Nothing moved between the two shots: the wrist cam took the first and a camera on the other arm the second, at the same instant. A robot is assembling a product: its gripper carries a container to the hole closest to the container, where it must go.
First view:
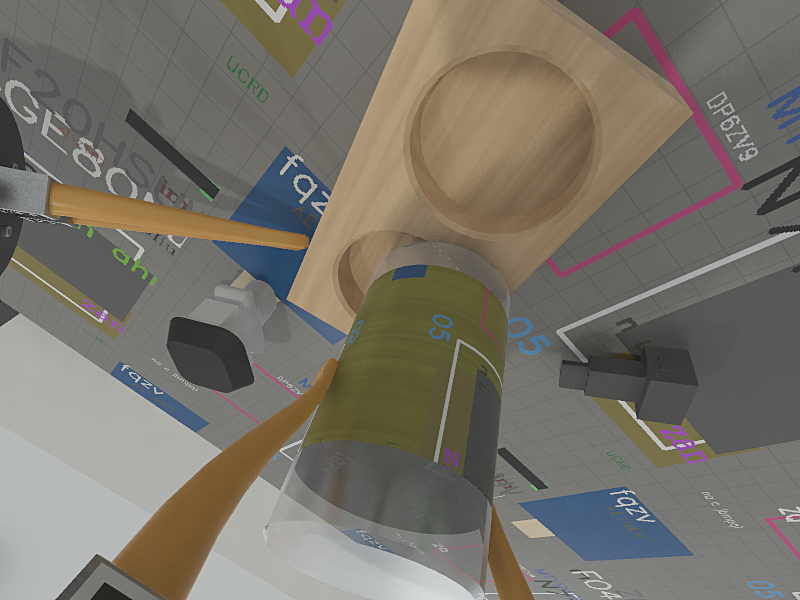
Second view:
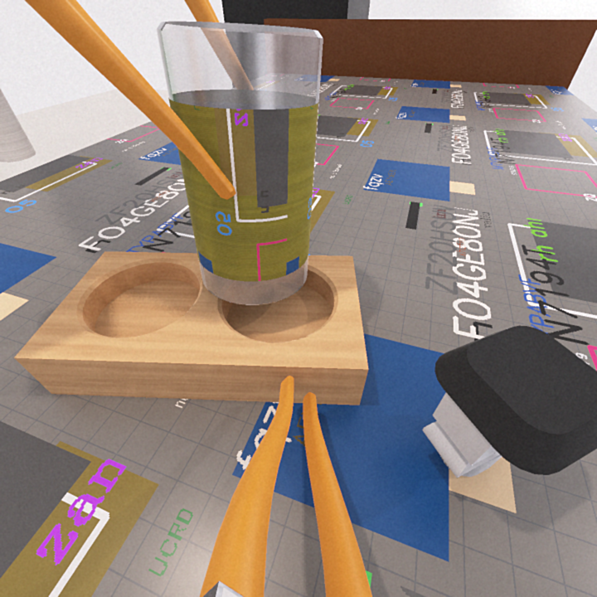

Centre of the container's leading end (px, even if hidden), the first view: (440, 294)
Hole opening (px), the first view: (398, 293)
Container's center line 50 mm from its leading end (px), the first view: (416, 387)
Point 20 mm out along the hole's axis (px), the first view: (385, 321)
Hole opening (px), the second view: (278, 295)
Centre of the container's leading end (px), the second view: (255, 274)
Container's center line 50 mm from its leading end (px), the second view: (251, 190)
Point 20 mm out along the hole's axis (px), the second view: (276, 267)
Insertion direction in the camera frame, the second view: [0.01, 0.73, 0.68]
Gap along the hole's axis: 0.0028 m
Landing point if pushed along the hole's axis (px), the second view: (256, 278)
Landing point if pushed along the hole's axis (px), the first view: (441, 291)
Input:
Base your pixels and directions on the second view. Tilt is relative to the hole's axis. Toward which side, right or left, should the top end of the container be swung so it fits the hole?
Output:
left
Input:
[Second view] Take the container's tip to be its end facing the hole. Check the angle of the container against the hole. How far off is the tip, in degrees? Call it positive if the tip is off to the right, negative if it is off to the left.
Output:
-3°
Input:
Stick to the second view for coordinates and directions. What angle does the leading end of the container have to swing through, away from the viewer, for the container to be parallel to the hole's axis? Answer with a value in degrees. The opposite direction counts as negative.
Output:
4
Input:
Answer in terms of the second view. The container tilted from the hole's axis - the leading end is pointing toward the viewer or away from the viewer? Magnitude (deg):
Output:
Toward, 4 degrees
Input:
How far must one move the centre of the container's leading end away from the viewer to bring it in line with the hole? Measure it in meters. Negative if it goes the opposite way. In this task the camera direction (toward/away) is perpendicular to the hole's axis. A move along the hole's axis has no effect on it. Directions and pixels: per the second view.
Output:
-0.0176
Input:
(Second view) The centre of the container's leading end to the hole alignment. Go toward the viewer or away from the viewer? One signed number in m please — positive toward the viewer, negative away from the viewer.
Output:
0.0176
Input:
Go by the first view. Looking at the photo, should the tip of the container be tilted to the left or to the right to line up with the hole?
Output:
To the right.
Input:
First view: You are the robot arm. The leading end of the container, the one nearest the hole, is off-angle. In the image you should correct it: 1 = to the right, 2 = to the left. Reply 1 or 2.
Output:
1
